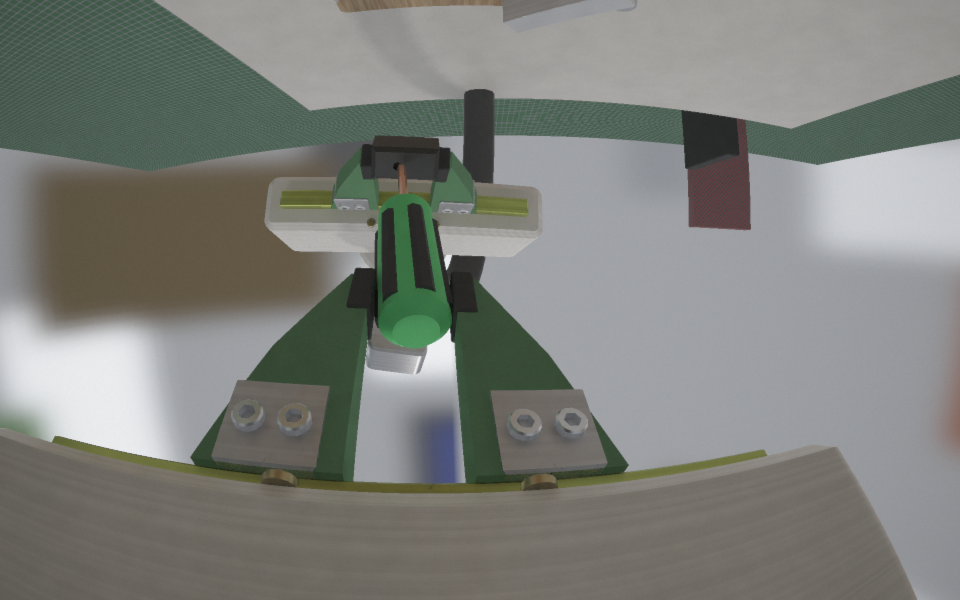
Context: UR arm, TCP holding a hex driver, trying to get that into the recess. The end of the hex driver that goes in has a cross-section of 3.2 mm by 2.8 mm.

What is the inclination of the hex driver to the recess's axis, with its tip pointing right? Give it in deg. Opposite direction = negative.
-4
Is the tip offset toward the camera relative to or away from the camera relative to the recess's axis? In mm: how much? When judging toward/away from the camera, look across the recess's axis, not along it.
Toward, 1.5 mm
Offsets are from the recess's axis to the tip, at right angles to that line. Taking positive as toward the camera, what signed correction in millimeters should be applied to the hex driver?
-1.5 mm
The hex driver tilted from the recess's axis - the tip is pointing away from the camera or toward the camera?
Toward
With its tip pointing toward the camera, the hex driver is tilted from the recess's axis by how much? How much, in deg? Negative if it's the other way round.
+3
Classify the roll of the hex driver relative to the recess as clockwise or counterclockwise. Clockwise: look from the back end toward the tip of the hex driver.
Clockwise
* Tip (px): [401, 167]
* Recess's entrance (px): [397, 166]
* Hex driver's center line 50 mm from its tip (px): [407, 243]
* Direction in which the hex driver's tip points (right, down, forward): [-0.18, -0.67, 0.72]
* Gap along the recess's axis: 4.6 mm
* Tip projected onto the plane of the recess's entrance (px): [401, 163]
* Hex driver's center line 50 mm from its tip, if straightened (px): [395, 234]
